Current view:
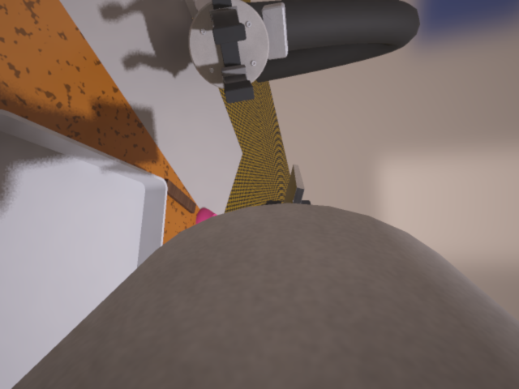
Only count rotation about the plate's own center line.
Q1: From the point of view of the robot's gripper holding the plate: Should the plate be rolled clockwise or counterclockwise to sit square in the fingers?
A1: counterclockwise
